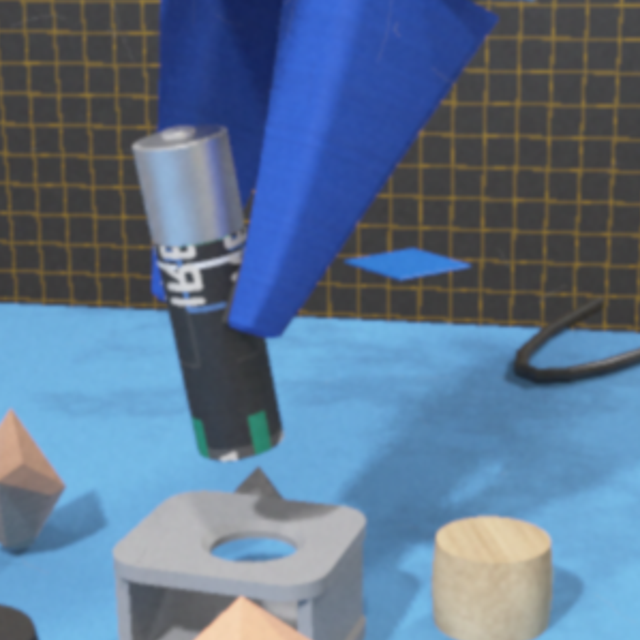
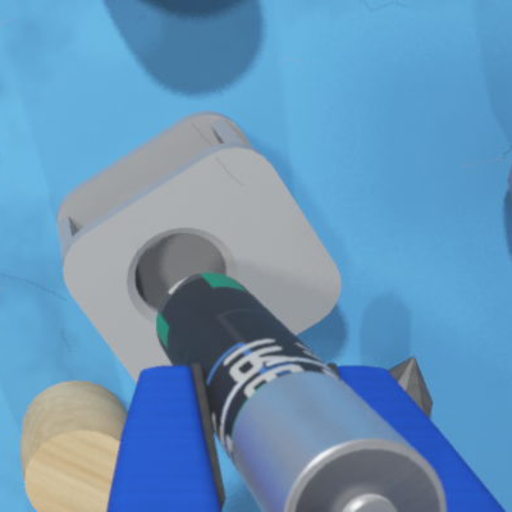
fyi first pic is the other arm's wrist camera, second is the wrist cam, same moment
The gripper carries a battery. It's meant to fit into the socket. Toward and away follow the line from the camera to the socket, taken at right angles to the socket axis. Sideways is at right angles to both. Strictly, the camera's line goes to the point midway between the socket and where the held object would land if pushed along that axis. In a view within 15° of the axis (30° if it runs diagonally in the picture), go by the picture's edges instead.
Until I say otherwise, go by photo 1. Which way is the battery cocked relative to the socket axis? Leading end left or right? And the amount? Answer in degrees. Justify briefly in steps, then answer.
Leading end at [241, 443]
50 mm back along its center line: [194, 211]
If it were straight, that would be at [234, 205]
The difference has a component of 40.4 px left
At about 5.11 px/mm, that's 40.4 / 5.11 = 7.9 mm
Its back end leans asin(7.9 / 50) = 9° that way, so its leading end points right
So: Right, 9°

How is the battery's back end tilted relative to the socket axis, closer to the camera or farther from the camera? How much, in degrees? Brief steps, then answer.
If it were straight, the battery would be seen about 70° from end-on
It's seen about 68° from end-on
Its back end leans 70 - 68 = 2° closer to the camera, so its leading end points farther from the camera
So: Closer, 2°

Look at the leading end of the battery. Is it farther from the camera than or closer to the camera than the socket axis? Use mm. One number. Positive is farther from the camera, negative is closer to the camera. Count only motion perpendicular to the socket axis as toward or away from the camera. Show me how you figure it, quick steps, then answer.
Photo 1: leading end at [241, 443], socket at [253, 540]
Photo 2: leading end at [206, 322], socket at [182, 279]
Let g be the gap along the axis, d the offset away from photo 1's camera, and s the offset to the right in photo 1
s ≈ -2.0 mm
In photo 1 it looks 20.1 mm out along the axis: 0.92 g + 0.4 d = 20.1
In photo 2 it looks 8.4 mm out along the axis: 0.46 g + 0.75 d + 0.47 s = 8.4
Solving: g = 22.4 mm, d = -1.3 mm
So: -1.3

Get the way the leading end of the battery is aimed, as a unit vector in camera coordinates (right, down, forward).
[0.16, 0.92, 0.37]

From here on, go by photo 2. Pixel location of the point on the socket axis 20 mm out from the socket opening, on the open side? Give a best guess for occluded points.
[202, 327]

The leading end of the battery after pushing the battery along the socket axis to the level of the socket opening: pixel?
[183, 268]

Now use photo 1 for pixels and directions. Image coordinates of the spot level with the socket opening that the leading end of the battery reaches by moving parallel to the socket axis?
[244, 543]
